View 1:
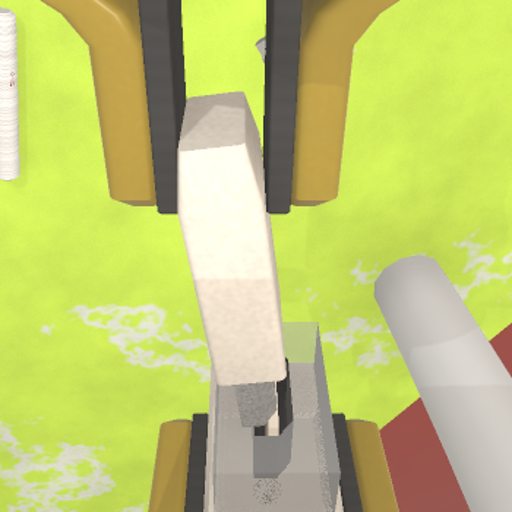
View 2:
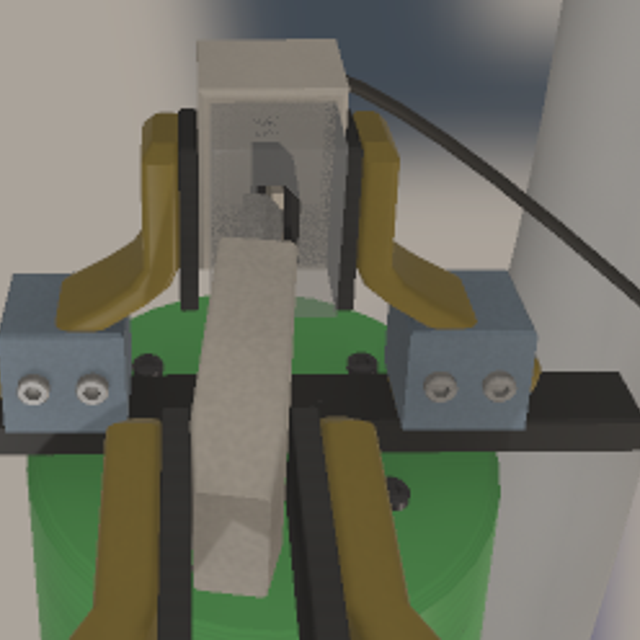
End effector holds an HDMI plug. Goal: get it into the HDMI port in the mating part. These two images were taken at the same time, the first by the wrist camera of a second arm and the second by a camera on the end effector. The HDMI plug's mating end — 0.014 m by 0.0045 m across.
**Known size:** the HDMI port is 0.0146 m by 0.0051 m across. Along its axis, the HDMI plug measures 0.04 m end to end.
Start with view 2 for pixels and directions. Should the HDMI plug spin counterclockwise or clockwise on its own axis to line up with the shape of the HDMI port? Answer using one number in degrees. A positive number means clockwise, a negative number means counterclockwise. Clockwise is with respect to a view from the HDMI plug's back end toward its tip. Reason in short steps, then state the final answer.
Across its tip, its midline runs from (242, 240) to (281, 243)
Matched to the HDMI port, that would run from (242, 240) to (281, 243)
So it's rolled about 0°
Answer: 0
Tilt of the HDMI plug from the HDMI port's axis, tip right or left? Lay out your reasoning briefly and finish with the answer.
Tip at (262, 242)
30 mm back along its center line: (240, 450)
If it were straight, that would be at (284, 451)
The difference has a component of 42.7 px left
At about 10.94 px/mm, that's 42.7 / 10.94 = 3.9 mm
Its back end leans asin(3.9 / 30) = 7° that way, so its tip points right
Answer: right
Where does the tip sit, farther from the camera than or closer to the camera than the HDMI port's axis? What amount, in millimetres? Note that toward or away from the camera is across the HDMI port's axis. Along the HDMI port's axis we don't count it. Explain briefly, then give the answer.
View 2: tip at (262, 242), HDMI port at (277, 236)
View 1: tip at (258, 381), HDMI port at (272, 388)
Let g be the gap along the axis, d the offset away from view 2's camera, and s the offset to the right in view 2
s ≈ -1.8 mm
In view 2 it looks 0.4 mm out along the axis: 0.62 g + 0.78 d + 0.01 s = 0.4
In view 1 it looks 0.7 mm out along the axis: 0.63 g - 0.76 d + 0.15 s = 0.7
Solving: g = 1.1 mm, d = -0.4 mm
Answer: closer, 0.4 mm
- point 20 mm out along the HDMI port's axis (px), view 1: (276, 275)
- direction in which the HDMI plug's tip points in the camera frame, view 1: [0.13, 0.84, 0.52]
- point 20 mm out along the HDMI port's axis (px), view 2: (292, 362)
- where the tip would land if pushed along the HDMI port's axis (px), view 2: (261, 236)
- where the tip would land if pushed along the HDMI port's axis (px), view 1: (258, 387)
